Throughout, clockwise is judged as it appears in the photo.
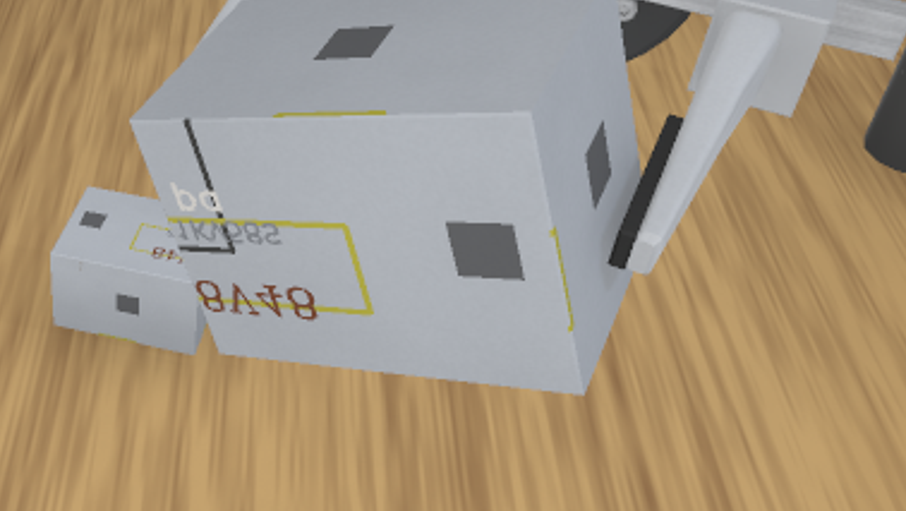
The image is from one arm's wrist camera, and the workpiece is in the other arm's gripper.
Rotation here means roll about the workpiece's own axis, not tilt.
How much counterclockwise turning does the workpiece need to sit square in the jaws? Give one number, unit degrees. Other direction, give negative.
-21
